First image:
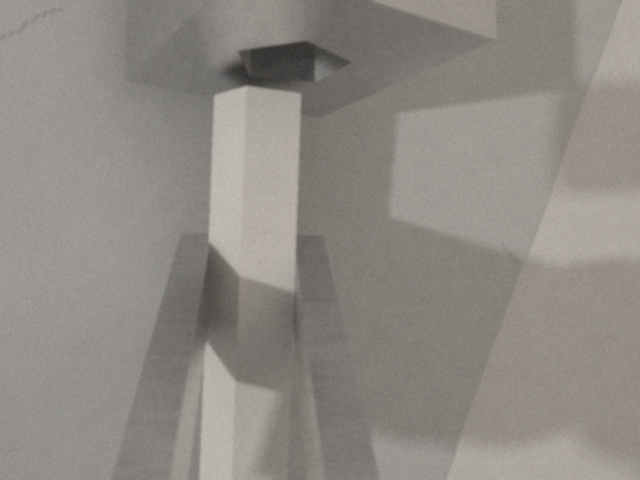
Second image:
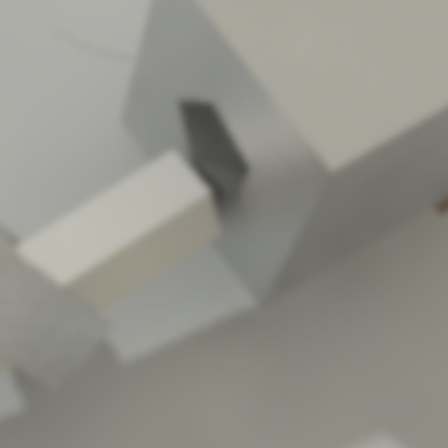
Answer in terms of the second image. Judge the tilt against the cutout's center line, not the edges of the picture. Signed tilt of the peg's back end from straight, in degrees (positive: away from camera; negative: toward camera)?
+4°

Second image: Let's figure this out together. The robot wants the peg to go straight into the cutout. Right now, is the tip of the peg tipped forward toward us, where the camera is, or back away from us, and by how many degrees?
Forward toward us, 4 degrees.

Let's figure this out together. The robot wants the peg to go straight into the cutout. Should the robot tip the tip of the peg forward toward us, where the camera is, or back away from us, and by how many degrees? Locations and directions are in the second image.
Back away from us, 4 degrees.

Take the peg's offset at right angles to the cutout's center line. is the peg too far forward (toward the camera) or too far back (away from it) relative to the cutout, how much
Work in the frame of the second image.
too far back, 11.8 mm

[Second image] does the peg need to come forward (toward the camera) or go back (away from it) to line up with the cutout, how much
forward, 11.8 mm

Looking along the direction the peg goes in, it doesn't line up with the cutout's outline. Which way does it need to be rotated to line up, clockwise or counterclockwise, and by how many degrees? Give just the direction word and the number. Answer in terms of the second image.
clockwise 27

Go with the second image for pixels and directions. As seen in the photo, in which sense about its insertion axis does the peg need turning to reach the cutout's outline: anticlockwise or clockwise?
clockwise

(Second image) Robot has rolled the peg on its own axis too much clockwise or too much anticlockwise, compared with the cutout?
anticlockwise

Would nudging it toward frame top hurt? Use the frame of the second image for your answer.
No

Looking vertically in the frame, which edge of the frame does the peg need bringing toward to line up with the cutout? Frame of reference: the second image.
The top edge

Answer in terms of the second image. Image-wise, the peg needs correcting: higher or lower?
Higher

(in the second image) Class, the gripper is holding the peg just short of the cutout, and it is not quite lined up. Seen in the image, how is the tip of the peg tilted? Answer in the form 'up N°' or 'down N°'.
up 3°

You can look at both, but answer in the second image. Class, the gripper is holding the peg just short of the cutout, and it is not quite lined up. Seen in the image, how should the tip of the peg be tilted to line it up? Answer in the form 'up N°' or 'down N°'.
down 3°
